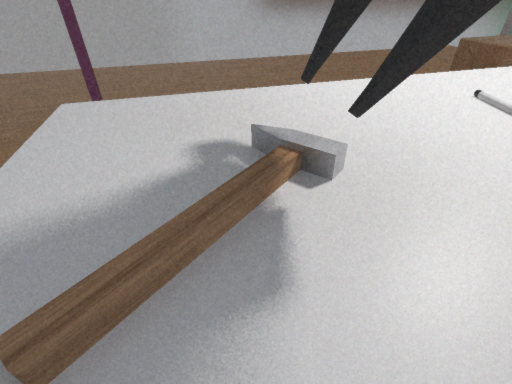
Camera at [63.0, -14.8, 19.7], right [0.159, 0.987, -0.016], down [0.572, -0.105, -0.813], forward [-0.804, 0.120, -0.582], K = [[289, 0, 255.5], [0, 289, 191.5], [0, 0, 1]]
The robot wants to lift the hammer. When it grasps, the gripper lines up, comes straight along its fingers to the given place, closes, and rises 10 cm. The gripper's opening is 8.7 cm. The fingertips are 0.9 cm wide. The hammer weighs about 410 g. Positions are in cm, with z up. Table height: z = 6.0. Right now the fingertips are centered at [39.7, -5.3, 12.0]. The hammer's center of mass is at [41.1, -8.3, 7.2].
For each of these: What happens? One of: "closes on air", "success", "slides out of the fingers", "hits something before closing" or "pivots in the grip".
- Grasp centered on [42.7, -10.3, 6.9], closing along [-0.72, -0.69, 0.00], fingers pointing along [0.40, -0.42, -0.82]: success
